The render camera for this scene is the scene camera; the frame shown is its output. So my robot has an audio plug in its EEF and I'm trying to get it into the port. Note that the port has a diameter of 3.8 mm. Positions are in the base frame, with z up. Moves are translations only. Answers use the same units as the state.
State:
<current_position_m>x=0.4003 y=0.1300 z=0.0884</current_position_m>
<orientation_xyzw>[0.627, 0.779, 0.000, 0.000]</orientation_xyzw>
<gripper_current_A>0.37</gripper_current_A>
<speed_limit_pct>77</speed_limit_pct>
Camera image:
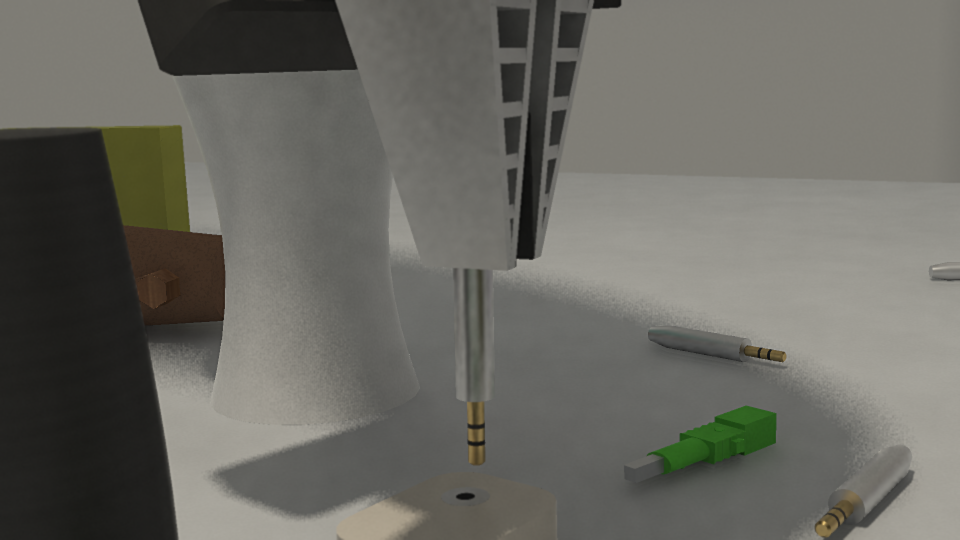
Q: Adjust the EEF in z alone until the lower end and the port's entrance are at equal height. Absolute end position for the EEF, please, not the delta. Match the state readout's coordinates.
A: x=0.4003 y=0.1300 z=0.0848
